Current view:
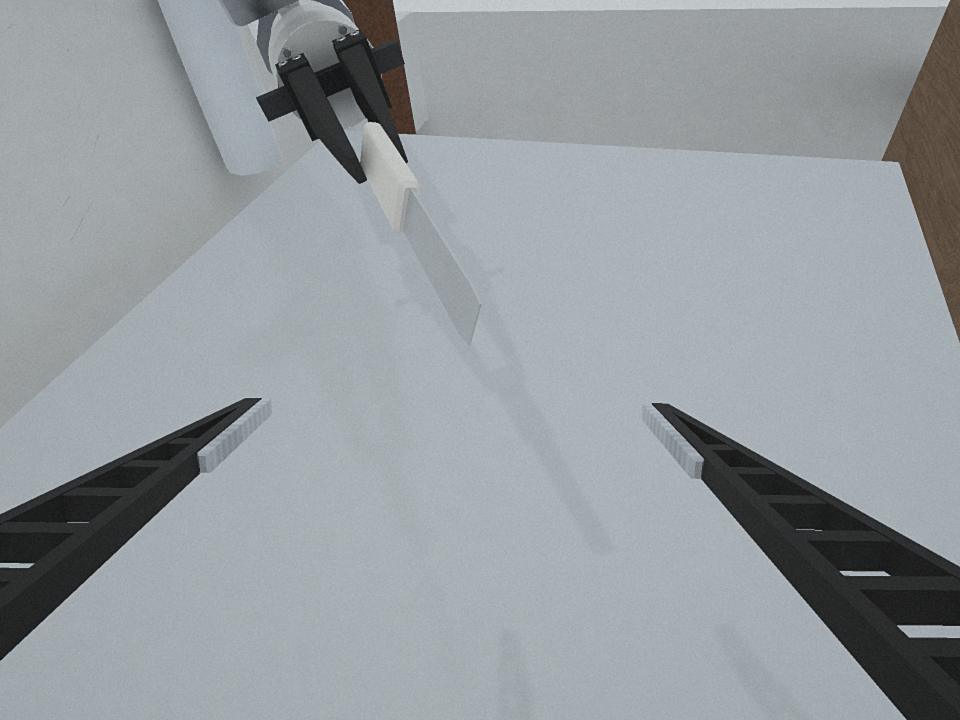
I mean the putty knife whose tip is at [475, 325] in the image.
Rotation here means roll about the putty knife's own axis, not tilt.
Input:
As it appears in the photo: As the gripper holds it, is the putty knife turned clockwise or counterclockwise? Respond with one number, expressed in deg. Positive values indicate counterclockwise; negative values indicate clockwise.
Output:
-29
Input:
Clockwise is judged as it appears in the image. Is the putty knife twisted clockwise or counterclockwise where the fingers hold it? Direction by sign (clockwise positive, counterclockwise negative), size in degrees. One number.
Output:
+29
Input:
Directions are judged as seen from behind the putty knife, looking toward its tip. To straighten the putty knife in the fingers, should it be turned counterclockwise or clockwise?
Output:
clockwise
